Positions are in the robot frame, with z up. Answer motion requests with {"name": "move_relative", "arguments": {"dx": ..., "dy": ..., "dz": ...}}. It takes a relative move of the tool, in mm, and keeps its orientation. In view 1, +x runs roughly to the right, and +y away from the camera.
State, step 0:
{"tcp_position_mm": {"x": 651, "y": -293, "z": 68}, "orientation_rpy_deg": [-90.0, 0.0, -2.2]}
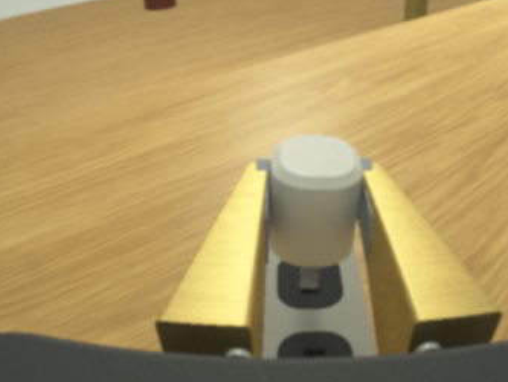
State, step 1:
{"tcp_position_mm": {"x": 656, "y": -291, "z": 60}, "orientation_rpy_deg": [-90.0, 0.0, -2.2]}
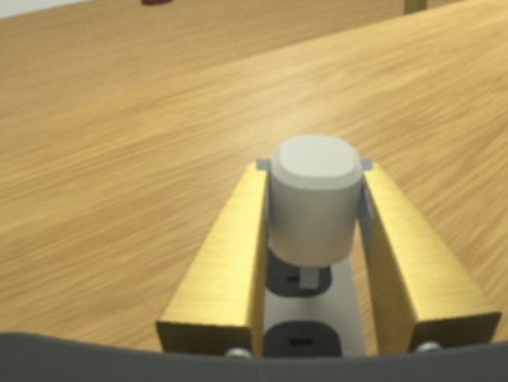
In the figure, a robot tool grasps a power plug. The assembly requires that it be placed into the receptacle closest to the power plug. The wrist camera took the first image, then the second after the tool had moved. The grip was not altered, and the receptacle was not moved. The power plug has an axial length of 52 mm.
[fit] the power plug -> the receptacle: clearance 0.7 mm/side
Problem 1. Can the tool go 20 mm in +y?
{"name": "move_relative", "arguments": {"dx": 0, "dy": 20, "dz": 0}}
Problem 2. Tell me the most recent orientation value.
[-90.0, 0.0, -2.2]
